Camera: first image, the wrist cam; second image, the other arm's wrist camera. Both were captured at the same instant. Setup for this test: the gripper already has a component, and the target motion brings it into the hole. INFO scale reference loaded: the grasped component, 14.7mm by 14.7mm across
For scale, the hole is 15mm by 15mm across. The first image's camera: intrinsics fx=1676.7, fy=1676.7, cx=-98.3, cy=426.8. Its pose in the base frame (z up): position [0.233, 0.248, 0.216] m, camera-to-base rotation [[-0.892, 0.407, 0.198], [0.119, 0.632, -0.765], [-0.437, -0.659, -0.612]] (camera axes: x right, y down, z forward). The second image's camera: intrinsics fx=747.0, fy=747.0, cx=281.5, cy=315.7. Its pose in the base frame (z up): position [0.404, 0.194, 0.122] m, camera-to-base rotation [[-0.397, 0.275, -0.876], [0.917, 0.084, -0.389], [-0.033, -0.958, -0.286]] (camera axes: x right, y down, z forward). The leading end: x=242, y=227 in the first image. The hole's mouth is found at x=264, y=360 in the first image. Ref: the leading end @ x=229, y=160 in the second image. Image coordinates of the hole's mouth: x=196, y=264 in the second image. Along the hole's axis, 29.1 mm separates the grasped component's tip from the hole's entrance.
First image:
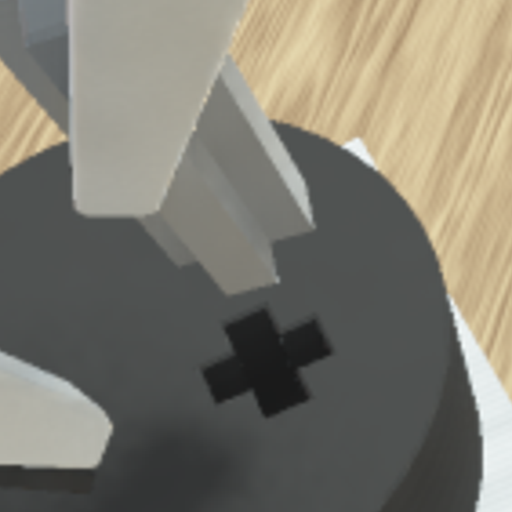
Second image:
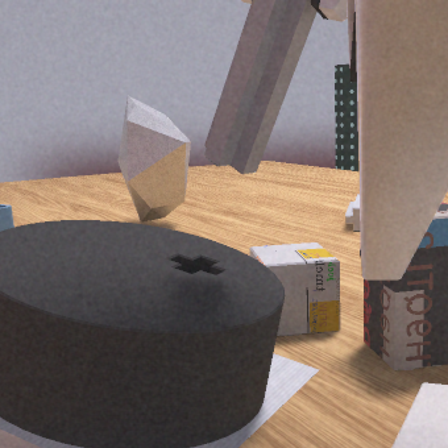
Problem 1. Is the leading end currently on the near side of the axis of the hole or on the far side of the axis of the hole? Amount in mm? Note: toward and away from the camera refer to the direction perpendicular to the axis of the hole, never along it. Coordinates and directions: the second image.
1 mm to the far side

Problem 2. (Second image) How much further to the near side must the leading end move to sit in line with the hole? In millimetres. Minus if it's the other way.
1

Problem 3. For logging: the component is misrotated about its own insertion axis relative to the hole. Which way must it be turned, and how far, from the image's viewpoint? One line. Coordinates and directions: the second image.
counterclockwise 14 degrees

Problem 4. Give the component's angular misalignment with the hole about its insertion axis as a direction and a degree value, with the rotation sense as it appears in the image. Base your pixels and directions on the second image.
clockwise 14 deg

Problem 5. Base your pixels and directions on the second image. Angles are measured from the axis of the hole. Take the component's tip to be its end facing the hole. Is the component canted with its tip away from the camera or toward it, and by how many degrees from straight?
Tip away from the camera, 12°

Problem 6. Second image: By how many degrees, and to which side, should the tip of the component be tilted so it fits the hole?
10° to the right

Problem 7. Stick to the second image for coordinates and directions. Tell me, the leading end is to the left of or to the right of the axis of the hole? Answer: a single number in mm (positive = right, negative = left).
5

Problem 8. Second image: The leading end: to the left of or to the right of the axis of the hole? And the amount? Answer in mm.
5 mm right

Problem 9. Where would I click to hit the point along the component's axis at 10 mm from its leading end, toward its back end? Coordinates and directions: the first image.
x=217, y=192

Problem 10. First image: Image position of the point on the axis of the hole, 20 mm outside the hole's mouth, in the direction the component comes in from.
x=223, y=266

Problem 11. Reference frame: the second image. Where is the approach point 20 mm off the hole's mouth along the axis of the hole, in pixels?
x=206, y=192

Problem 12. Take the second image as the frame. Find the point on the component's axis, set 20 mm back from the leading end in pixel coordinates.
x=254, y=89

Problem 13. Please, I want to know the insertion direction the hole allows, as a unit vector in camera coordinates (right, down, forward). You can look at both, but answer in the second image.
[-0.18, 0.91, 0.37]

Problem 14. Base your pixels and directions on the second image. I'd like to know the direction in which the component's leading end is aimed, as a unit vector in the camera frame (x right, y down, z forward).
[-0.35, 0.78, 0.52]

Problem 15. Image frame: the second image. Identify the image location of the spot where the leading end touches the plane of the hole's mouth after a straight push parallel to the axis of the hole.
x=213, y=265

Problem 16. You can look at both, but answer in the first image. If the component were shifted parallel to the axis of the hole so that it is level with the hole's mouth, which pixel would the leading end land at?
x=300, y=369

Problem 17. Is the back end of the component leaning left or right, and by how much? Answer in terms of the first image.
Left, 6°

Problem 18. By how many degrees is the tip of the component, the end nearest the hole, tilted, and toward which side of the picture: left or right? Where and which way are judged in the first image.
6° to the right

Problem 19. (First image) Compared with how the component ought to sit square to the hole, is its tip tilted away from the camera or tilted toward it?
Away from the camera

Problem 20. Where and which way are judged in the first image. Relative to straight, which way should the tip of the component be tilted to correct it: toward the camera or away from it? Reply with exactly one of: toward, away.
toward
